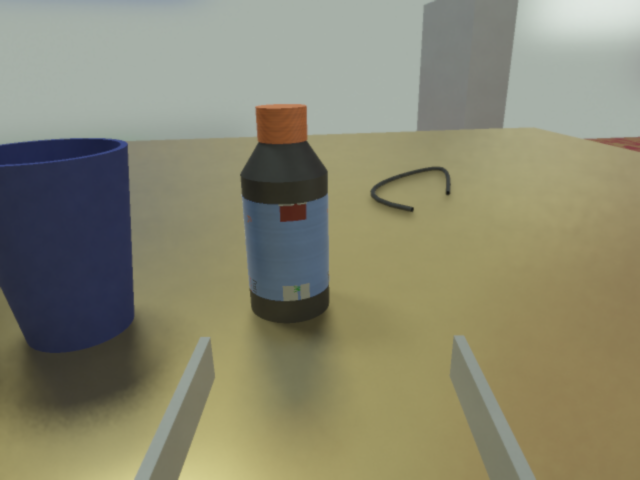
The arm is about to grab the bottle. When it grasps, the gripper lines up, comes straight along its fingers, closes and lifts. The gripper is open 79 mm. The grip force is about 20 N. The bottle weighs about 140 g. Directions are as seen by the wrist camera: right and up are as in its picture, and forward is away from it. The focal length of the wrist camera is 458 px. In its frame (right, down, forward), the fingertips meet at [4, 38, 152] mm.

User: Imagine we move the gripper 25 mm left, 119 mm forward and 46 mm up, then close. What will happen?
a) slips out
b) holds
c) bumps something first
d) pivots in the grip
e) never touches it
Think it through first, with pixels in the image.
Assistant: Open fingertips: [218, 227] and [351, 225]
Their height above the table: 53 mm
Way in: clear.
The fingers overlap it by 22 mm from their tips.
Width at the pads: 48 mm
Once gripped, the pads press on it about 5° from head-on.
Weight: about 140 g
Center of mass: [286, 226]
The pads can hold that.
Answer: b

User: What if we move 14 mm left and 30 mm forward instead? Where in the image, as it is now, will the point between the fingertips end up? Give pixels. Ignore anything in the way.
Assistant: [295, 336]

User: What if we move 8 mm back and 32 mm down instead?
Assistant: [332, 464]

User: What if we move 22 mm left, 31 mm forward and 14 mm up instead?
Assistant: [274, 300]

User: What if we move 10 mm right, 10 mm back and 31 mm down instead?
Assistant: [363, 462]

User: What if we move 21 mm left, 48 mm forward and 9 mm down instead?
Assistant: [280, 348]

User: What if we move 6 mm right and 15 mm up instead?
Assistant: [350, 309]
